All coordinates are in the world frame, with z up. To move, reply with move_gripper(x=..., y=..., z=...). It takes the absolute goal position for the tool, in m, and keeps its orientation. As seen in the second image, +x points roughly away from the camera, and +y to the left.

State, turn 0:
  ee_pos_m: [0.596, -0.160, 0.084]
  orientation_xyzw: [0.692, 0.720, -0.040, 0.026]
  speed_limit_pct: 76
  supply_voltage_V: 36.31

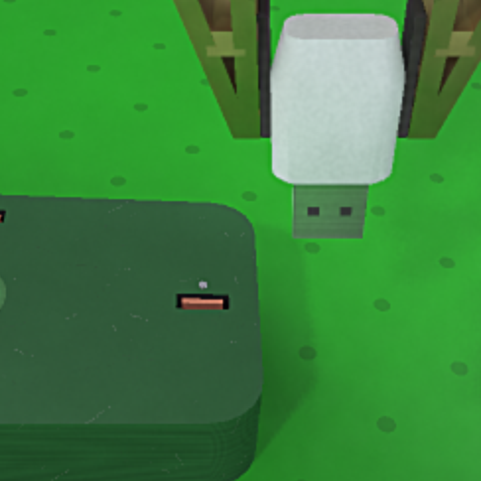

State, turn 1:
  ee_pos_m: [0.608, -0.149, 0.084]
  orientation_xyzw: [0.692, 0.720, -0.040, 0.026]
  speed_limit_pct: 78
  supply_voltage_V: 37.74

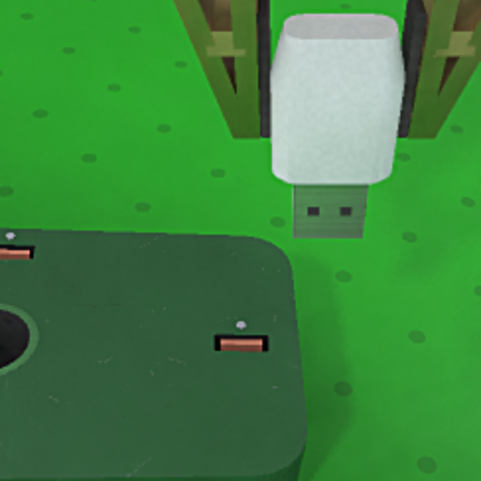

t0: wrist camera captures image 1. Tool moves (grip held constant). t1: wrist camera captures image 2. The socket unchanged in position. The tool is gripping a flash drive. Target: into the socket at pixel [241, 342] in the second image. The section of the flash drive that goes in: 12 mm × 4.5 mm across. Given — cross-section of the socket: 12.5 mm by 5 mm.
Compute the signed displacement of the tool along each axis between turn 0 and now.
[0.012, 0.011, 0.000]
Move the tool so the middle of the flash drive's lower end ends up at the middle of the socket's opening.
move_gripper(x=0.614, y=-0.135, z=0.046)
